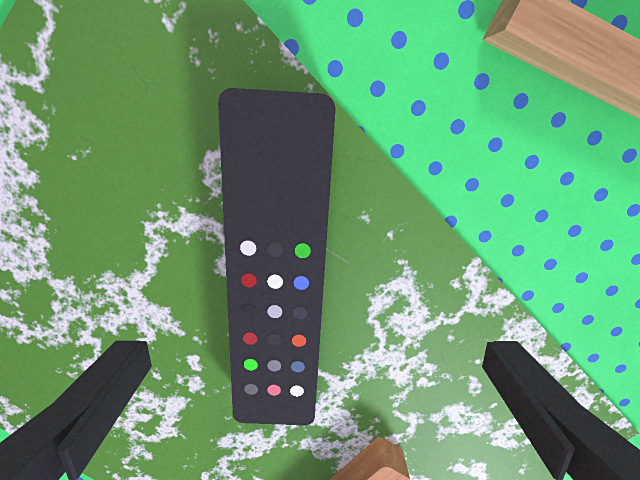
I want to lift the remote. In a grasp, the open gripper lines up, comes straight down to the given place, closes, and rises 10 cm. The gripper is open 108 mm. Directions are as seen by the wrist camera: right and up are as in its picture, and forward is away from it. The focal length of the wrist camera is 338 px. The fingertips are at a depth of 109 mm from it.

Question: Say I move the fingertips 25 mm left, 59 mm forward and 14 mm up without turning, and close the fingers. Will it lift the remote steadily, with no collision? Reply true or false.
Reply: true

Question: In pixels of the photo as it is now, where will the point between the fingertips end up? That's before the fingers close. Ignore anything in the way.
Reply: [267, 285]

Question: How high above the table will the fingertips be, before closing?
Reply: 7 mm

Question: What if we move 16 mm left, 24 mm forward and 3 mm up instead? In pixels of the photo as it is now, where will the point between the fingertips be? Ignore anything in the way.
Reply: [276, 326]

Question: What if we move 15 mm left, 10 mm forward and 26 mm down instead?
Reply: [275, 418]
